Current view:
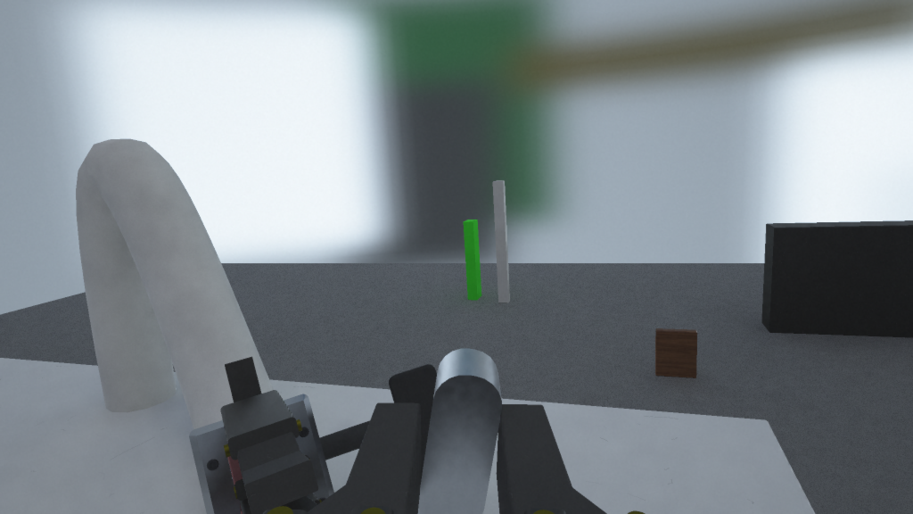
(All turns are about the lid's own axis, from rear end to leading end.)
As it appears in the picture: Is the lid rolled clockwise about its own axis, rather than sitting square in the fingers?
yes
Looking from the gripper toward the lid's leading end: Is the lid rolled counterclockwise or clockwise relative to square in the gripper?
clockwise
